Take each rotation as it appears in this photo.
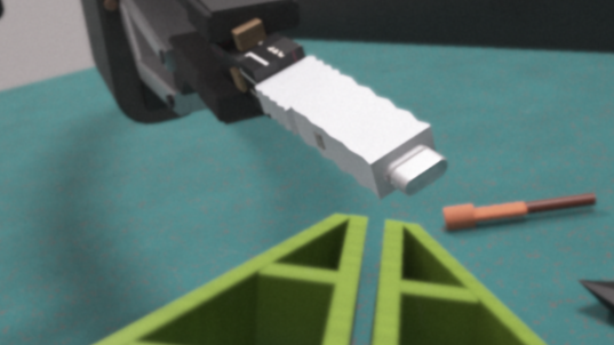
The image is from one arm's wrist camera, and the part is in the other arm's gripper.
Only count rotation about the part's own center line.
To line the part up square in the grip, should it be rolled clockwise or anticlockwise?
clockwise
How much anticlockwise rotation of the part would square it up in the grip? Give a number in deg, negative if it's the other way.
-15
